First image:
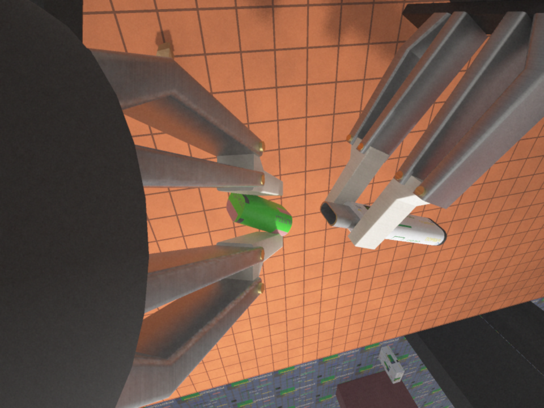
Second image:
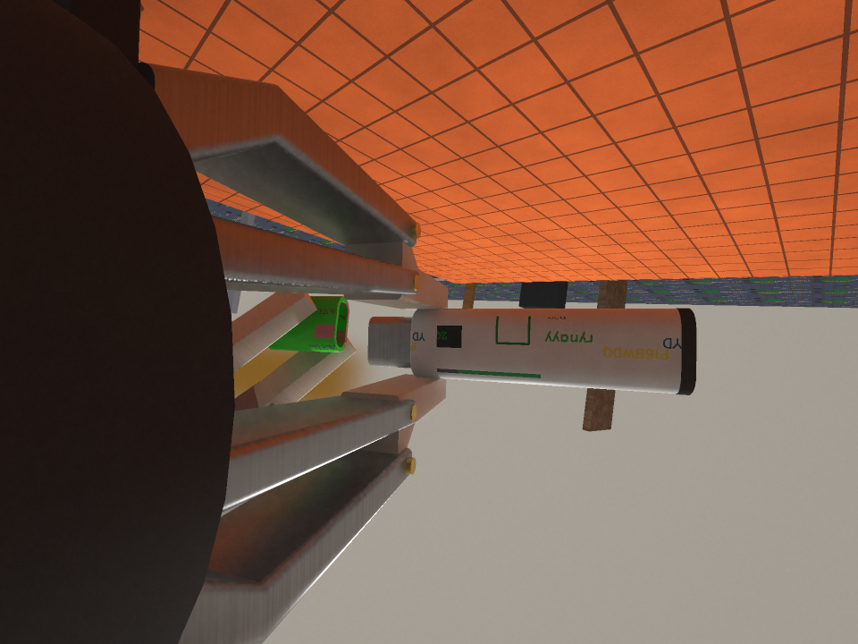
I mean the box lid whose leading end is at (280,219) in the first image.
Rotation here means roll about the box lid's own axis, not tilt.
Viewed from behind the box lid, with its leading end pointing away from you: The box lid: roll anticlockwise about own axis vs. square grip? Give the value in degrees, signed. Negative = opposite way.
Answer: -27

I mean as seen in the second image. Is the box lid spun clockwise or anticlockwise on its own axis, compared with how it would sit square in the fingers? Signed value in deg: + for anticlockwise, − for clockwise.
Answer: 27

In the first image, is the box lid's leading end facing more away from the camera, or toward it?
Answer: Away
